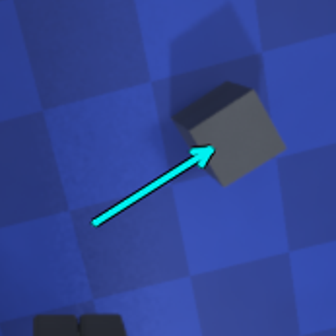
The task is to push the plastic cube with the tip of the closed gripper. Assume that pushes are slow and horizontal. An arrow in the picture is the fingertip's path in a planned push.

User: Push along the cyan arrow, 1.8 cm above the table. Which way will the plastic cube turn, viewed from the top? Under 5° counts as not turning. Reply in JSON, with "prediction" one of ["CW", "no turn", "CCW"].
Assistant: {"prediction": "no turn"}
